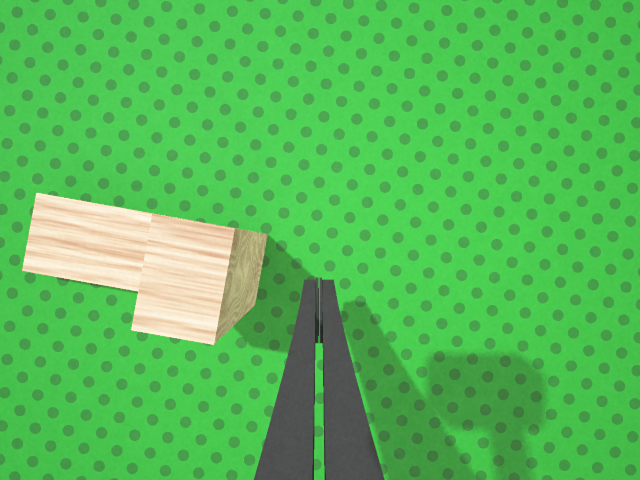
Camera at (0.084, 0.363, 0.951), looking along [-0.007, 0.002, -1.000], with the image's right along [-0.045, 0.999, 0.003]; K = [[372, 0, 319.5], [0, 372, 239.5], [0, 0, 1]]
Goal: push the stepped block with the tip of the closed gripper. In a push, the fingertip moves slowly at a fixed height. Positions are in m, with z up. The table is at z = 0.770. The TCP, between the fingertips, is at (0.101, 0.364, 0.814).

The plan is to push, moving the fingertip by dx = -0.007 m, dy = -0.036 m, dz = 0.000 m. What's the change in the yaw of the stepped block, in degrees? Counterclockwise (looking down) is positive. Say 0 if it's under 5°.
0
